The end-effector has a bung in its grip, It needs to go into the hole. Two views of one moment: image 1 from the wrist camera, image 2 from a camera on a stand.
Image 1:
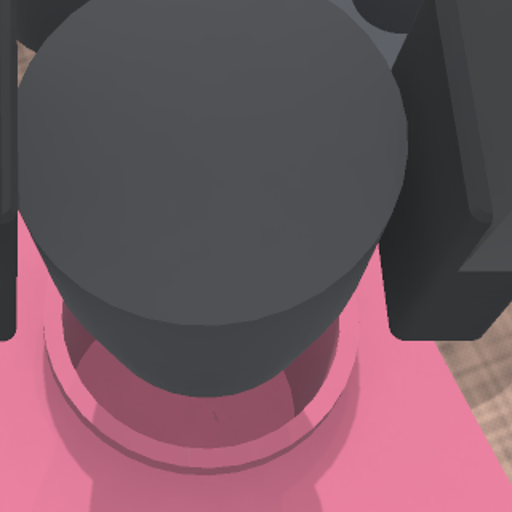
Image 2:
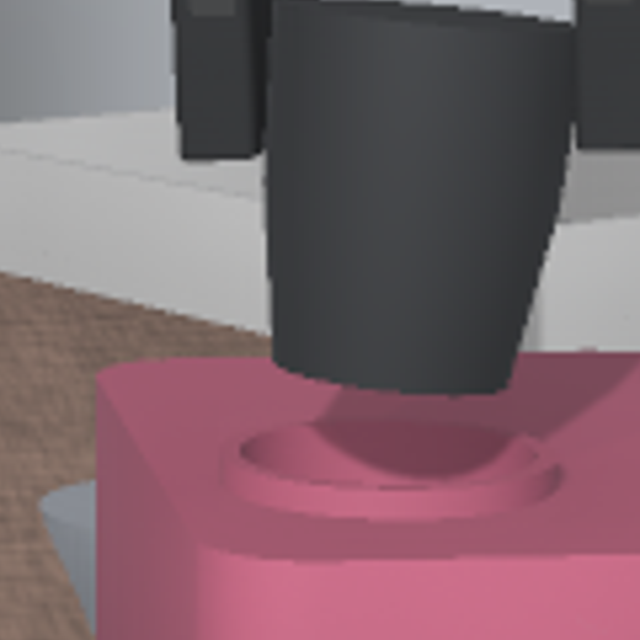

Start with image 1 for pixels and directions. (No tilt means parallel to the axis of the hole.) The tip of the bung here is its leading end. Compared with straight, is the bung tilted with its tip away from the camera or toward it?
It's tilted with its tip away from the camera.
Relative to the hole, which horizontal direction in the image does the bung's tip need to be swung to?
Left
